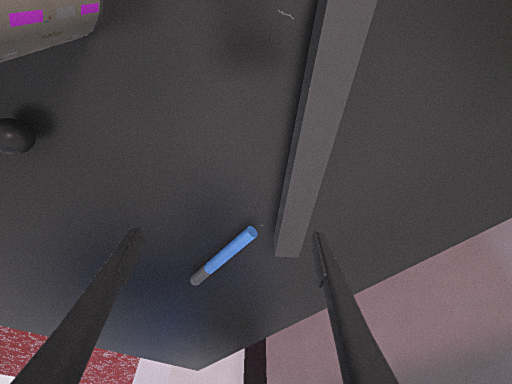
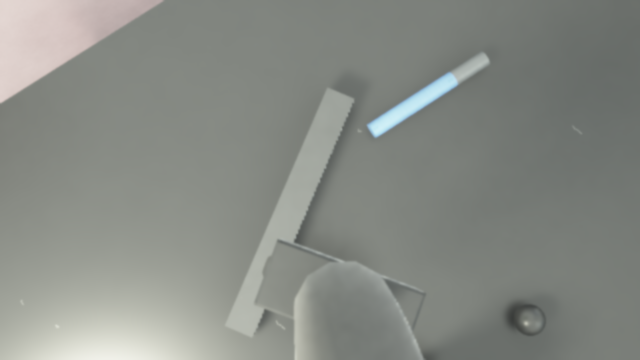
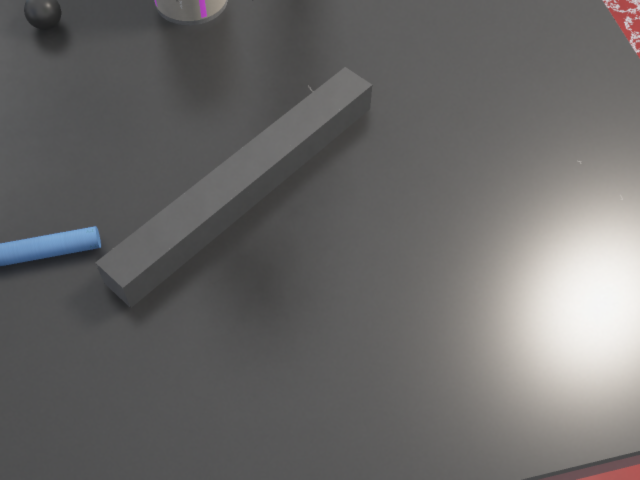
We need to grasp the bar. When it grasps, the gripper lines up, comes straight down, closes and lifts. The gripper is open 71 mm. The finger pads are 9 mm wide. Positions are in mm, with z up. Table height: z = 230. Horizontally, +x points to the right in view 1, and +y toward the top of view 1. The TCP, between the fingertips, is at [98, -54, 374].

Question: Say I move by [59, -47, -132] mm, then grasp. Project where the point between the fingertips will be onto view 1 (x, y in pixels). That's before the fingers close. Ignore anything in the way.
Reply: [306, 160]

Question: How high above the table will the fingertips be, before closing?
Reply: 12 mm

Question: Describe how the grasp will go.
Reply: It's held firmly, and lifts cleanly.
